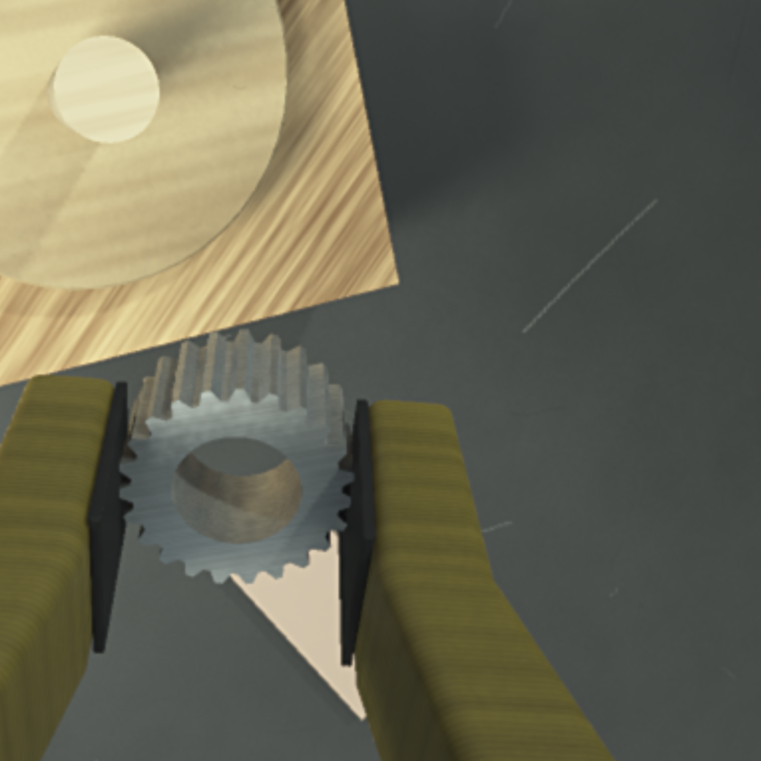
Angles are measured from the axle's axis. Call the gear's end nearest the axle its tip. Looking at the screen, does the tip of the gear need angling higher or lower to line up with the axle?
Lower

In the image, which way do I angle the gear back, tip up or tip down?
Tip down

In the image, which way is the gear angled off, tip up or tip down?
Tip up

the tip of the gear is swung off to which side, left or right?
right

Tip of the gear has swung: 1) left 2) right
2

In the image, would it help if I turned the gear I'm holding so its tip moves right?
No

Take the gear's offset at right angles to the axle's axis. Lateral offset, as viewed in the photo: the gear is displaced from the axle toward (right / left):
Right

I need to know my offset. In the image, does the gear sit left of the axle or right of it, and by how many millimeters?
Right of it, 13.7 mm

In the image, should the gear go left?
Yes

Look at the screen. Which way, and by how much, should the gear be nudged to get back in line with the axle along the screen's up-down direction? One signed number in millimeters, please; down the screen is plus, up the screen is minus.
-39.3 mm

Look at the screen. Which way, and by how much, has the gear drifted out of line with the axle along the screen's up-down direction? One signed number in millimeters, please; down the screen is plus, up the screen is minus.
+39.3 mm

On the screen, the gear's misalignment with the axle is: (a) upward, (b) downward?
(b) downward
